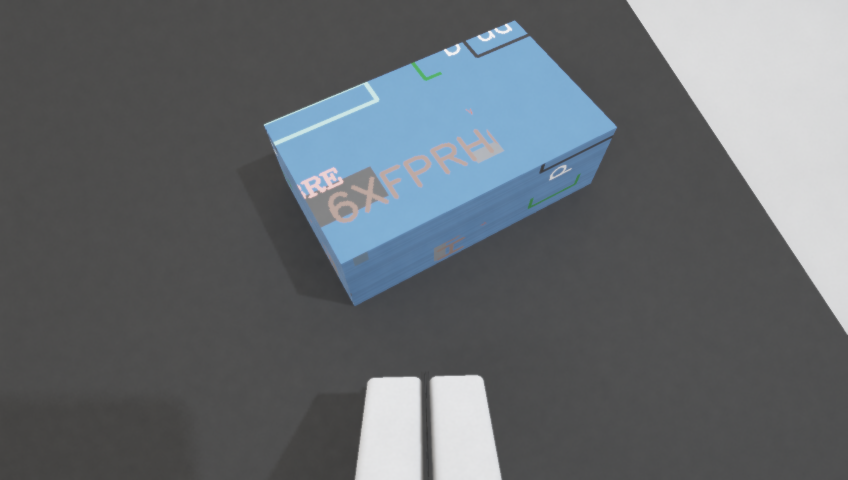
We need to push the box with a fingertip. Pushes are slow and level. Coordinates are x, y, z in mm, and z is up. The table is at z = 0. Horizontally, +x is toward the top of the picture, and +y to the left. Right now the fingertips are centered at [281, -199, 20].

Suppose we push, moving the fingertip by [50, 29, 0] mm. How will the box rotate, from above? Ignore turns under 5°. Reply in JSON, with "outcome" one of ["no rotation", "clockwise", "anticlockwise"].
{"outcome": "clockwise"}

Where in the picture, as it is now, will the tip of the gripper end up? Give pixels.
[310, 197]

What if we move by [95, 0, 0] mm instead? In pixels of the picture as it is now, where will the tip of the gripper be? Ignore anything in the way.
[425, 67]
